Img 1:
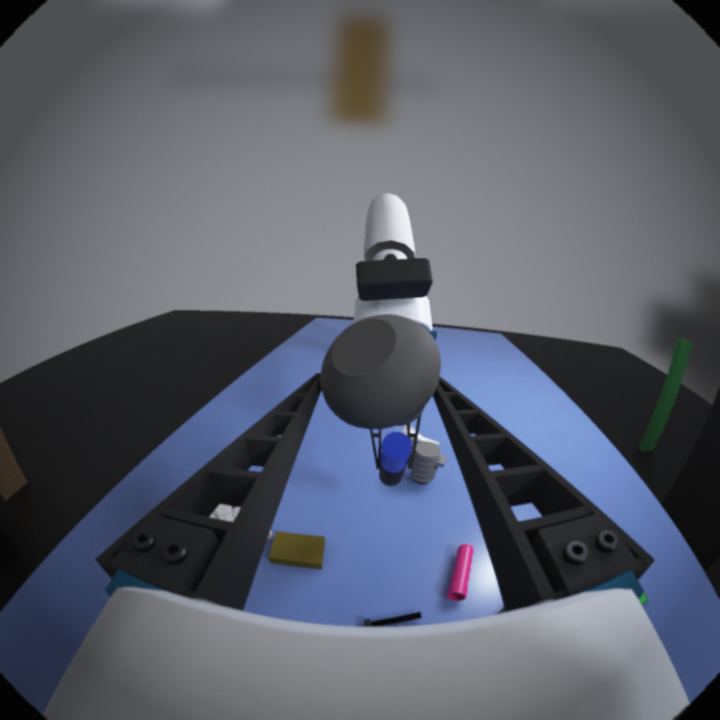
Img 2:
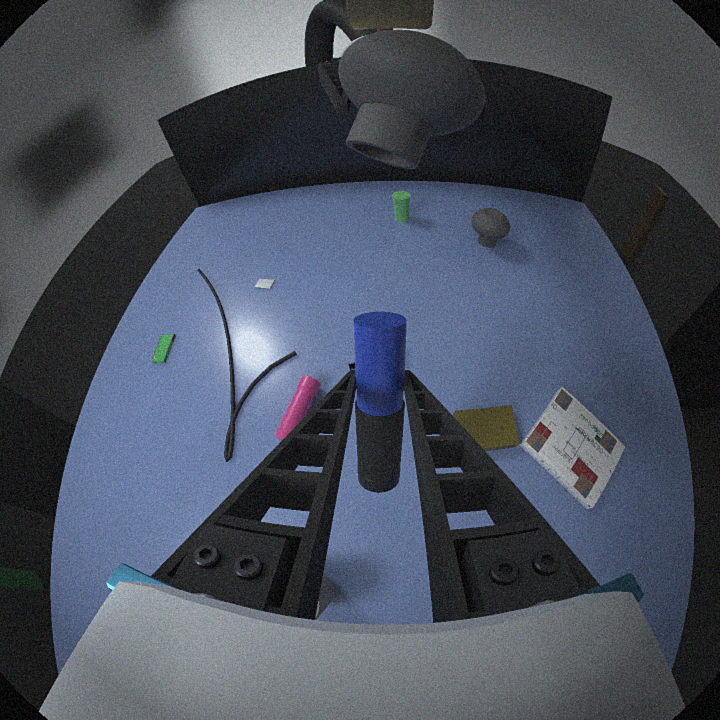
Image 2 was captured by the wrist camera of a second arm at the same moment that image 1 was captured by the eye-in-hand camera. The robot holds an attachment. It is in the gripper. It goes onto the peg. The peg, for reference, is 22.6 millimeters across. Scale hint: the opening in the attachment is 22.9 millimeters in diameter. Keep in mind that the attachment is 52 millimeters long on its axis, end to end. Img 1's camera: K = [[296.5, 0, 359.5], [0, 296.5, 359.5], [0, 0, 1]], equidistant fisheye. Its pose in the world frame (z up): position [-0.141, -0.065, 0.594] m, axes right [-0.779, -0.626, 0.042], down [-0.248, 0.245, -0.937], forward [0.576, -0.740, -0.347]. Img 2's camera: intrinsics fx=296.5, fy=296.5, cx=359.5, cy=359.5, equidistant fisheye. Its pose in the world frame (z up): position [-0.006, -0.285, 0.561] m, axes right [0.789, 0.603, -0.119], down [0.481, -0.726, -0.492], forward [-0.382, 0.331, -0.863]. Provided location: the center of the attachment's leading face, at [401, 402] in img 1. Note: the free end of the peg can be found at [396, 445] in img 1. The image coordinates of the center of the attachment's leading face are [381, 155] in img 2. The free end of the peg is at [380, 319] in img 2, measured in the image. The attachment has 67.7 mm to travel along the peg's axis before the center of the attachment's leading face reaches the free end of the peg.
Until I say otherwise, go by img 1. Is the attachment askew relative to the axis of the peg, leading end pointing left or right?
right
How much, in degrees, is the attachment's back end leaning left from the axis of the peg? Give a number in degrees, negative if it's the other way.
21
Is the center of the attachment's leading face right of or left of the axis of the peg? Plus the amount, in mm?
1.7 mm left
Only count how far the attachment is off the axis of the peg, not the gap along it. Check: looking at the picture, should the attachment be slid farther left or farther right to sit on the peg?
Farther right
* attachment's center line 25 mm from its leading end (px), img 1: [385, 379]
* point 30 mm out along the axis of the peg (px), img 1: [399, 430]
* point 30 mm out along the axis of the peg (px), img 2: [379, 248]
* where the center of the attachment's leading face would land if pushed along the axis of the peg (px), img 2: [383, 320]
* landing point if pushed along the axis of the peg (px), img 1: [394, 443]
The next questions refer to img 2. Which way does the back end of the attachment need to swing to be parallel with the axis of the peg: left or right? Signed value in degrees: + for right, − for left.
-22
